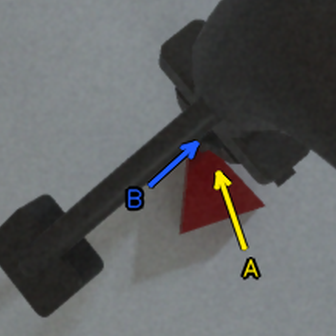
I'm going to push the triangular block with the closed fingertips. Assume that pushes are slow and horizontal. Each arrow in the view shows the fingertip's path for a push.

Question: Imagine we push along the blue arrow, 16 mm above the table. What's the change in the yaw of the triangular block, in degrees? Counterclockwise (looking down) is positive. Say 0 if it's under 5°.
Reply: -24
